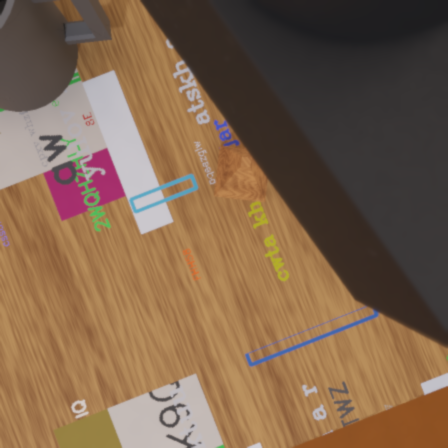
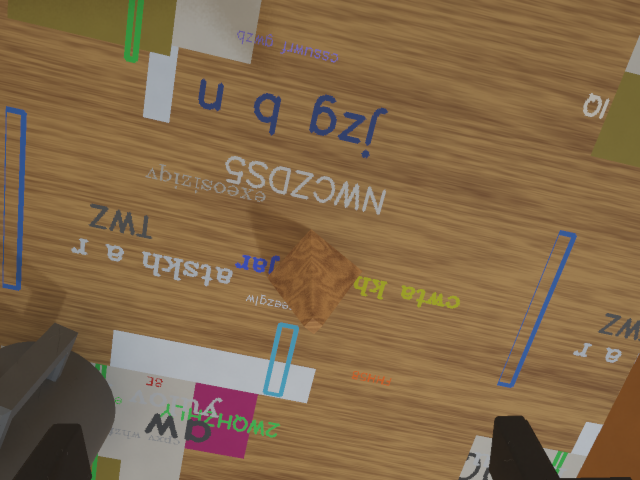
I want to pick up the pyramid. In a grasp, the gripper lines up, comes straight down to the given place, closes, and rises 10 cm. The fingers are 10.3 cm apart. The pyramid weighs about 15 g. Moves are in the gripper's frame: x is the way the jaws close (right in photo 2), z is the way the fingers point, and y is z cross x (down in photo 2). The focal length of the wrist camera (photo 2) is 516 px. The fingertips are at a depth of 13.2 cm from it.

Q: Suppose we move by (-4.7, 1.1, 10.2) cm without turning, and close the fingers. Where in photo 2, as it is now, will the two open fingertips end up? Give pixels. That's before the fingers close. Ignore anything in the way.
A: (83, 307) and (312, 302)

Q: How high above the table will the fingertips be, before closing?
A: 3.4 cm

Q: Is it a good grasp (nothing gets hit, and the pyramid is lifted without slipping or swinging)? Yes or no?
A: No

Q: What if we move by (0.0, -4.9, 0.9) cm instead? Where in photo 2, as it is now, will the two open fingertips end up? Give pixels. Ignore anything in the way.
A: (67, 260) and (498, 252)
